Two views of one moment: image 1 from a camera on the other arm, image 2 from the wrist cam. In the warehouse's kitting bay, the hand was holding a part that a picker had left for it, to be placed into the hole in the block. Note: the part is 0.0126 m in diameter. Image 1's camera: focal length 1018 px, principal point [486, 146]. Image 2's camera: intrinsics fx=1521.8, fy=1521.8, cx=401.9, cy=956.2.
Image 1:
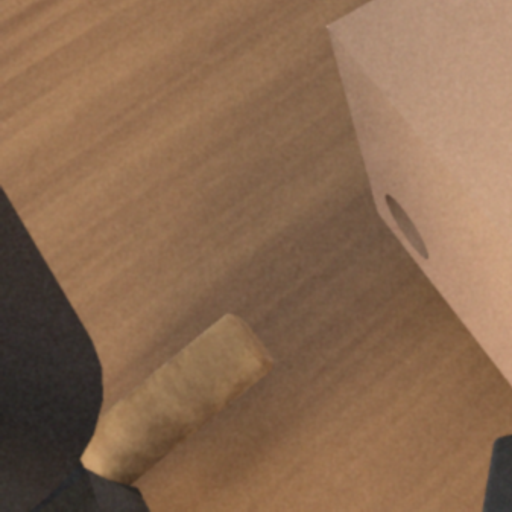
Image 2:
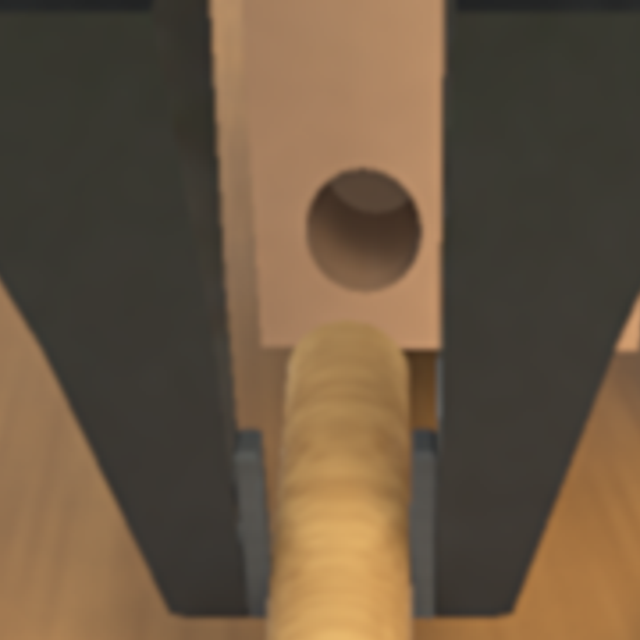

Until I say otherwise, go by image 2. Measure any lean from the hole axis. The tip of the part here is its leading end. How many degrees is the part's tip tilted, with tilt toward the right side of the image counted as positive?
-3°
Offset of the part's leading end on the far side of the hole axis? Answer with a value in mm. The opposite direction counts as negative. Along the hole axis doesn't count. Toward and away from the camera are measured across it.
4.1
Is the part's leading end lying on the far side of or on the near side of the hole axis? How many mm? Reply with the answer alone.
Far side, 4.1 mm
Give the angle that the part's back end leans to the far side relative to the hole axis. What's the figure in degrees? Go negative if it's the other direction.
10
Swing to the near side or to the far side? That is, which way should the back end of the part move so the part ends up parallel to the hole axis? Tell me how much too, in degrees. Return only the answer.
Near side, 10°
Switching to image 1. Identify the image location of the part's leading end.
[253, 338]
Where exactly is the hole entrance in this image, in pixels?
[406, 226]
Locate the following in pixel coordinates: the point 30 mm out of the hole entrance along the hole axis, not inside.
[263, 320]
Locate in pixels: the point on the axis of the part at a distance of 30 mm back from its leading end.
[113, 452]
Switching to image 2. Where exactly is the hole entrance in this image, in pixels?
[363, 231]
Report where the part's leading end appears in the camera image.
[348, 371]
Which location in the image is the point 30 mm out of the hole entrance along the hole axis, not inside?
[350, 321]
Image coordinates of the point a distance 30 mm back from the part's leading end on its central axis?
[341, 552]
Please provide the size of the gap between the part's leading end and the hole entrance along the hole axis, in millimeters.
32.9 mm
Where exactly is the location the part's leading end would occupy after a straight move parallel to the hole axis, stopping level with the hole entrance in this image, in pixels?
[363, 268]
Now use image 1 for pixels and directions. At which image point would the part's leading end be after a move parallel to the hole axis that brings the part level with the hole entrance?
[408, 236]
